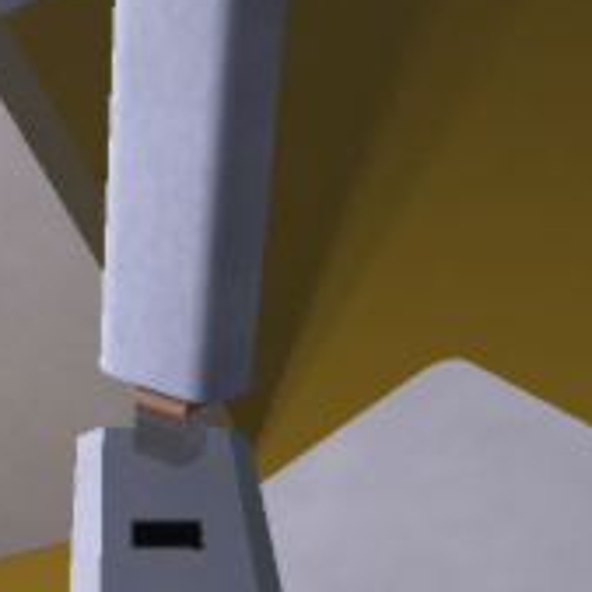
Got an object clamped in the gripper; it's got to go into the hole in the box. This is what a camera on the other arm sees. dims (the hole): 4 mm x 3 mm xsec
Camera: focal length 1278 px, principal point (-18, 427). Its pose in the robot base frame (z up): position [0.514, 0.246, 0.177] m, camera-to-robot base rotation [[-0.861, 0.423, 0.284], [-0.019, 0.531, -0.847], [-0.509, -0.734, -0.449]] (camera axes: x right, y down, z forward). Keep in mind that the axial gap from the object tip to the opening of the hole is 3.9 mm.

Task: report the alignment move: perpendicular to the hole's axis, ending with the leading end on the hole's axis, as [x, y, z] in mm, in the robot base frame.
[0.1, 3.1, 0.4]
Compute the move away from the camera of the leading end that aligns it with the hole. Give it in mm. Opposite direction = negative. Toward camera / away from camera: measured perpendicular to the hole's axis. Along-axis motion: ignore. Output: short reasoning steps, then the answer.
Leading end at (168, 453), hole at (167, 534)
Gap along the axis ≈ 3.9 mm
Pushed straight in, it lands at (166, 508)
Its miss has a component of 25.3 px further from the camera
Scale that way ≈ 8.17 px/mm
Offset = 25.3 / 8.17 = 3.1 mm
=> -3.1
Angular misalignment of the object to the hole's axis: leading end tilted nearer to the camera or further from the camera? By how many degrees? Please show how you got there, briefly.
If it were straight, the object would be seen about 63° from end-on
It's seen about 64° from end-on
Its back end leans 64 - 63 = 1° further from the camera, so its leading end points nearer to the camera
=> 1 degree nearer
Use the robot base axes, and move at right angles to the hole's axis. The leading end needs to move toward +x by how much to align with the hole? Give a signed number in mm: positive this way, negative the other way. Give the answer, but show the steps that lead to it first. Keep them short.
Move to the right ≈ 0.1 mm, along [-0.88, 0.13, -0.47]
Move further from the camera ≈ -3.1 mm, along [-0.06, -0.99, -0.15]
x: 0.1 × -0.88 + -3.1 × -0.06 = 0.1 mm
=> +0.1
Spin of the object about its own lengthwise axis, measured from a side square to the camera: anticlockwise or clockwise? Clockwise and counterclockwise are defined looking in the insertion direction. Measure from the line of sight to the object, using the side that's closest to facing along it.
Clockwise
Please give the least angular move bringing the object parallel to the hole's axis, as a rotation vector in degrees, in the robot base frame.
[-1, 2, -1]
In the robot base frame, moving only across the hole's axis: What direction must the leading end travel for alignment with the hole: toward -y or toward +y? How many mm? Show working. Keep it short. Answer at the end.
Move to the right ≈ 0.1 mm, along [-0.88, 0.13, -0.47]
Move further from the camera ≈ -3.1 mm, along [-0.06, -0.99, -0.15]
y: 0.1 × 0.13 + -3.1 × -0.99 = 3.1 mm
=> 3.1 mm +y
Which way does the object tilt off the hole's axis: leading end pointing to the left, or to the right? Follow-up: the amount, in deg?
1 degree left
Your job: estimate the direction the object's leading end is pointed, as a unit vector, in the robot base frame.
[0.50, 0.13, -0.86]
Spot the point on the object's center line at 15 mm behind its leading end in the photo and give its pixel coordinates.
(184, 216)
